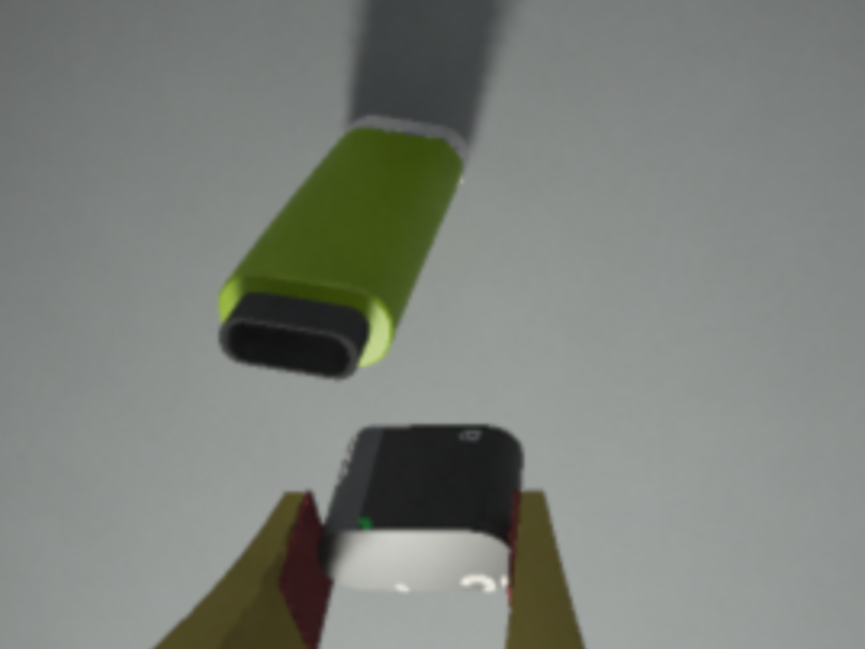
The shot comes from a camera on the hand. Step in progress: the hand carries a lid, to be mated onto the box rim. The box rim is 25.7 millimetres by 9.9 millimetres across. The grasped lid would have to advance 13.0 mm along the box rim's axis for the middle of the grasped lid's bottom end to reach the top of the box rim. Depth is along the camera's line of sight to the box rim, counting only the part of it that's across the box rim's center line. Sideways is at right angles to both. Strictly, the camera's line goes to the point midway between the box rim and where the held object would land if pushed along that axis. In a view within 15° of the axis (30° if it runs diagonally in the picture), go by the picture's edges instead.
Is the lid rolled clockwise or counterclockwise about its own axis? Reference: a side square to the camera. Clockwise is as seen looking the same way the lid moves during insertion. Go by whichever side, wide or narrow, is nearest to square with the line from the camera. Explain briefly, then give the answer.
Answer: Across its leading end, its midline runs from [349, 454] to [523, 454]
Square to the camera, that would run from [347, 437] to [521, 471]
So it's rolled about 15° counterclockwise
So: counterclockwise
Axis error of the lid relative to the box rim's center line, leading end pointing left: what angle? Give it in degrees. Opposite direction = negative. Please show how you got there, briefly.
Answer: Leading end at [434, 454]
20 mm back along its center line: [416, 548]
If it were straight, that would be at [411, 547]
The difference has a component of 5.3 px right
At about 6.86 px/mm, that's 5.3 / 6.86 = 0.8 mm
Its back end leans asin(0.8 / 20) = 2° that way, so its leading end points left
So: 2
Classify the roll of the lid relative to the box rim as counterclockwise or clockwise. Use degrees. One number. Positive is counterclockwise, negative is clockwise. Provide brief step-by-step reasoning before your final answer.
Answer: Across its leading end, its midline runs from [349, 454] to [523, 454]
Matched to the box rim, that would run from [347, 440] to [522, 468]
So it's rolled about 13° counterclockwise
So: 13
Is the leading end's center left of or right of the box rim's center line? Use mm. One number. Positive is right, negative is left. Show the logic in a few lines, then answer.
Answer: Leading end at [434, 454], box rim at [286, 349]
Gap along the axis ≈ 13.0 mm
Pushed straight on, it lands at [448, 404]
Its miss has a component of 170.7 px right
Scale that way ≈ 5.78 px/mm
Offset = 170.7 / 5.78 = 29.5 mm
So: 29.5
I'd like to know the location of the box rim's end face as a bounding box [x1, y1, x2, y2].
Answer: [218, 318, 358, 380]
